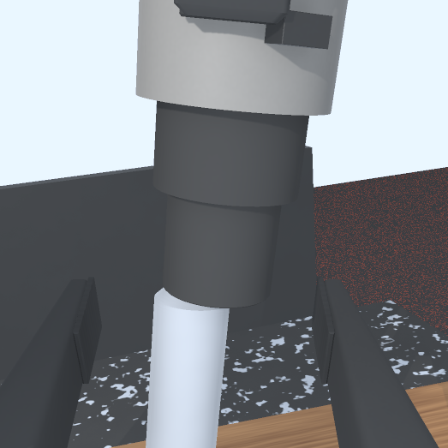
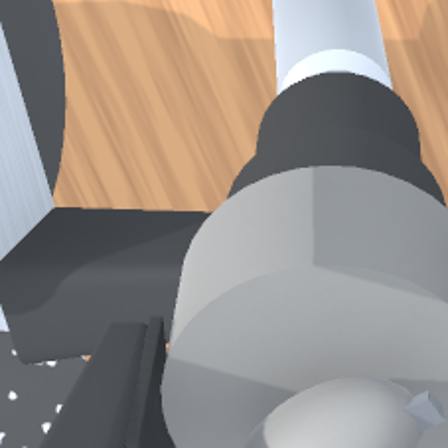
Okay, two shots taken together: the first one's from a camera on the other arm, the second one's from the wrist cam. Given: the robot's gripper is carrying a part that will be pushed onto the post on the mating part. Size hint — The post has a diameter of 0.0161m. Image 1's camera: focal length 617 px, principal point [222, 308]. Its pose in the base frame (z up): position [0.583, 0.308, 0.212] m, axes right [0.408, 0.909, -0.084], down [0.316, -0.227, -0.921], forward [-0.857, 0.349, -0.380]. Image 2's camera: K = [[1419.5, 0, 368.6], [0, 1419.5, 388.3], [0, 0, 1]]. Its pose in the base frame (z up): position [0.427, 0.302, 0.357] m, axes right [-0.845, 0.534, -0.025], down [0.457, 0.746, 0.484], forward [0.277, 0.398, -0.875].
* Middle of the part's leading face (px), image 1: [216, 287]
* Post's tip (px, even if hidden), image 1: [193, 289]
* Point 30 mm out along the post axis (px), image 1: [204, 143]
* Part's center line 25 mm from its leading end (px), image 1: [227, 168]
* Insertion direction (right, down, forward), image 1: [-0.09, 0.95, 0.31]
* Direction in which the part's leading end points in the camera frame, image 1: [-0.09, 0.92, 0.38]
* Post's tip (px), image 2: [337, 110]
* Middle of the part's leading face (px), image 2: [338, 145]
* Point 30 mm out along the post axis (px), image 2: [351, 224]
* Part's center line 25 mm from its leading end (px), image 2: [335, 243]
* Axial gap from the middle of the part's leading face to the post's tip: 1.0 mm
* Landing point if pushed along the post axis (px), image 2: [338, 142]
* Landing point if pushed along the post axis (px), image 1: [216, 292]
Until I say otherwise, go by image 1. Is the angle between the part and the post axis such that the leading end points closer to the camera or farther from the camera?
Farther
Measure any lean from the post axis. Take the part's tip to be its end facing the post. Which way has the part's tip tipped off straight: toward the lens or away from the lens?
Away from the lens, by 4°.
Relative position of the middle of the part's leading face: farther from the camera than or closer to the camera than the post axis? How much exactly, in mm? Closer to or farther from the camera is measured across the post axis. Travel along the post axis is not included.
0.6 mm closer
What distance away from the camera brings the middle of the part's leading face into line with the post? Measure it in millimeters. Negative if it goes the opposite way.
0.6
